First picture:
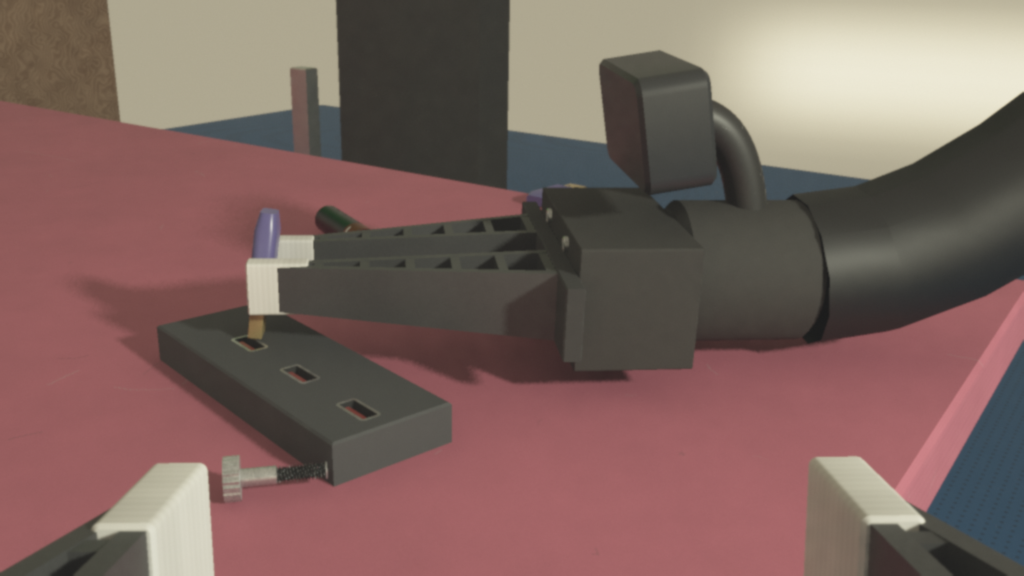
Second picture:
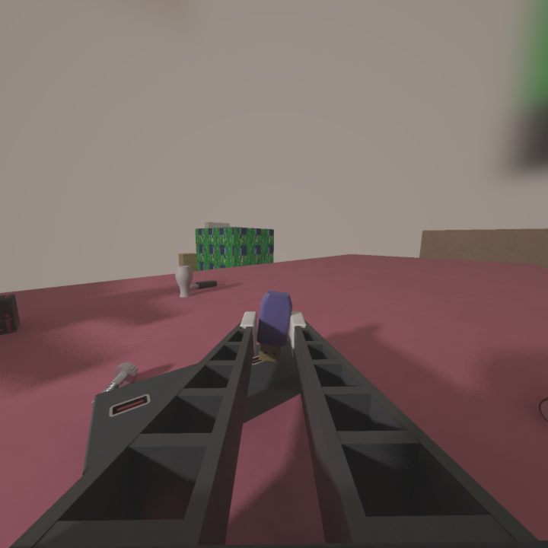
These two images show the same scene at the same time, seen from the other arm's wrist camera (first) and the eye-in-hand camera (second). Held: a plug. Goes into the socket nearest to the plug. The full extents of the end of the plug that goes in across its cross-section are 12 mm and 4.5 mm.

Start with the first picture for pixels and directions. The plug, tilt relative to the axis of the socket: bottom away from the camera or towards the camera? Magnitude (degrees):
5 deg towards
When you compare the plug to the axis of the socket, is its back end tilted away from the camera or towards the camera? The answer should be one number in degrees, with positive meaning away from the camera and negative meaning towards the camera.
5
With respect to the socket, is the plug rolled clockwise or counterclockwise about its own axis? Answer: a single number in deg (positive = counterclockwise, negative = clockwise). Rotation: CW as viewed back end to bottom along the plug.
-35
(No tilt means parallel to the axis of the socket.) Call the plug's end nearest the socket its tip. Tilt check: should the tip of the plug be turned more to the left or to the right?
right
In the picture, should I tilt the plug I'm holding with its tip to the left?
No
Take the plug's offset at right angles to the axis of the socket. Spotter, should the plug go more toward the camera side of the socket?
Yes
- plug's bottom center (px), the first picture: [256, 334]
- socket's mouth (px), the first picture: [249, 343]
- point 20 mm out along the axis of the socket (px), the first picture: [245, 286]
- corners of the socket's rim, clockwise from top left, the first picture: [233, 339], [247, 336], [265, 347], [251, 350]
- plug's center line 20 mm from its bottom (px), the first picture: [262, 276]
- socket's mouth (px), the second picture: [260, 358]
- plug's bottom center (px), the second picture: [268, 358]
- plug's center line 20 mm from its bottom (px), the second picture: [273, 329]
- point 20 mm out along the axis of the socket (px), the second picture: [260, 327]
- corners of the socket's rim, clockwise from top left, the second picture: [248, 360], [266, 353], [271, 357], [253, 364]
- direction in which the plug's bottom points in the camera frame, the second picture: [-0.12, 0.95, 0.30]
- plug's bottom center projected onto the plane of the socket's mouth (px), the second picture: [268, 360]
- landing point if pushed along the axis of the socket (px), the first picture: [256, 337]
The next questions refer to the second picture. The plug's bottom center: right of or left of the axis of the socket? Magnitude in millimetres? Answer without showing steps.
5.3 mm right
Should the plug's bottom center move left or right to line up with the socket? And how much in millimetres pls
5.3 mm left
